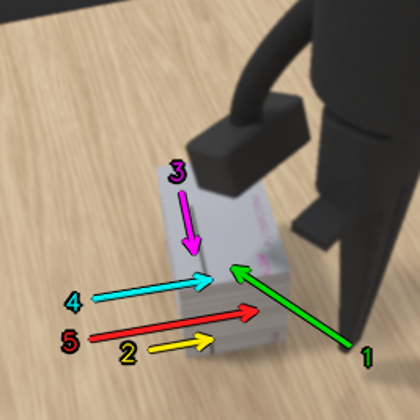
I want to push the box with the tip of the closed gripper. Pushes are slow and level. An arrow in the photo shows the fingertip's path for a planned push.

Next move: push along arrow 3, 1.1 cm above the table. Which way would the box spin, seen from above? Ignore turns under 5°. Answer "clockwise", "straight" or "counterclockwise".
counterclockwise
